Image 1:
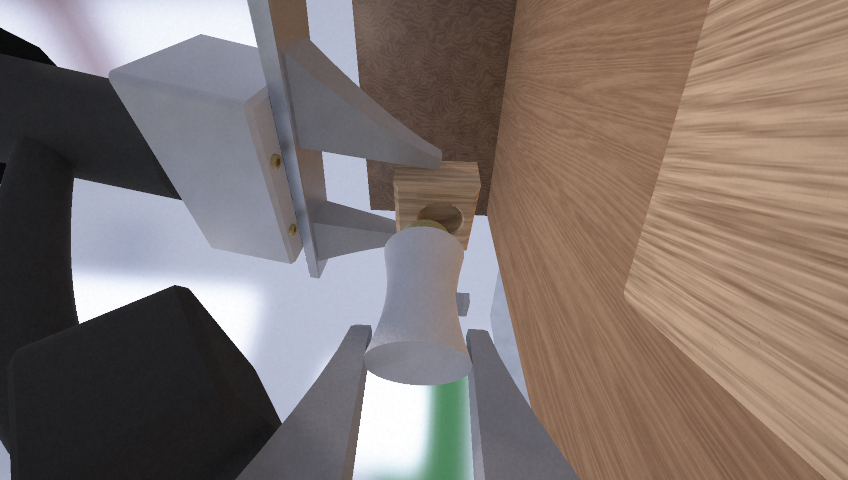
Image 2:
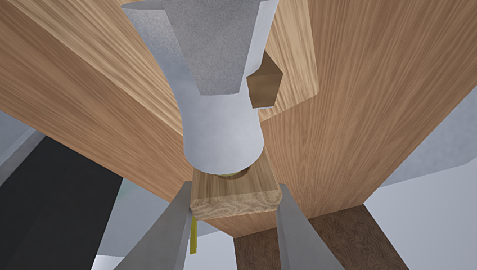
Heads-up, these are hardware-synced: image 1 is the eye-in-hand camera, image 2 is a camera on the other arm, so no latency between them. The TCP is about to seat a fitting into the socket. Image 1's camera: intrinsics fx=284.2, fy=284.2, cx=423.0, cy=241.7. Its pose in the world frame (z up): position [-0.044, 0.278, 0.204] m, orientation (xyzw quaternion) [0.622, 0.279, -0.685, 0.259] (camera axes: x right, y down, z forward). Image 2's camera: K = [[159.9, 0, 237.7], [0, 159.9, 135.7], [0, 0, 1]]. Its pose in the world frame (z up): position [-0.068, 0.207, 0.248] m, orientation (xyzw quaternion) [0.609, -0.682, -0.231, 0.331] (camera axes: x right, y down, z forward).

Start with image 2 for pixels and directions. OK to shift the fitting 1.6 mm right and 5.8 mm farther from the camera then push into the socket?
Not yet. Swing the fitting's back end 3.2° right, pivoting on its tip. Then make that move, and push it straight in.
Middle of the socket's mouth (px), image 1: (440, 221)
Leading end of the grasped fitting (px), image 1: (425, 236)
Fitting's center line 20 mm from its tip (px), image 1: (422, 280)
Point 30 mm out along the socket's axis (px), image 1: (440, 285)
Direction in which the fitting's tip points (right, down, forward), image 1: [0.05, -0.71, 0.70]
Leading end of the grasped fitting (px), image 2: (226, 157)
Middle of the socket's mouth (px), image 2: (230, 161)
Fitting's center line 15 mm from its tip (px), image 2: (222, 128)
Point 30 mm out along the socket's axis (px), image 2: (228, 105)
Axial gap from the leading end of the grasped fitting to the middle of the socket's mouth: 10.4 mm
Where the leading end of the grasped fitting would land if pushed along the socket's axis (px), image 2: (227, 172)
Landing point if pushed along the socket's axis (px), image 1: (425, 217)
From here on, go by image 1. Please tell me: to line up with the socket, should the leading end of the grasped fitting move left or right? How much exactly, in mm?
5.6 mm right
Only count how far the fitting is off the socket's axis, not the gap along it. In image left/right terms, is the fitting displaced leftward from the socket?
Yes
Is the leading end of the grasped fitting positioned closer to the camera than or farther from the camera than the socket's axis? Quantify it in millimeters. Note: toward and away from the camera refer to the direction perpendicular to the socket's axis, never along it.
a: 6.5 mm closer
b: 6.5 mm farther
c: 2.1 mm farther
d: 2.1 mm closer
d
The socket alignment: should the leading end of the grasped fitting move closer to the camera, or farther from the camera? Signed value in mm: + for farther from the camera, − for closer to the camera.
2.1
